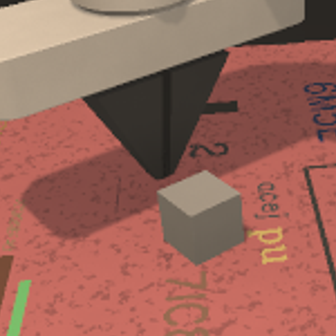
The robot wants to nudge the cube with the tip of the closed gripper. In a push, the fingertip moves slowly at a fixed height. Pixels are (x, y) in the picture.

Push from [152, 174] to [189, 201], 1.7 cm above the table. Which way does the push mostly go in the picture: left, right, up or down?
right

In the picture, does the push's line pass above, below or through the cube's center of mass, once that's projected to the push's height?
Through it

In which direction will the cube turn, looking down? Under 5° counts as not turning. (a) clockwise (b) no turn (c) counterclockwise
b
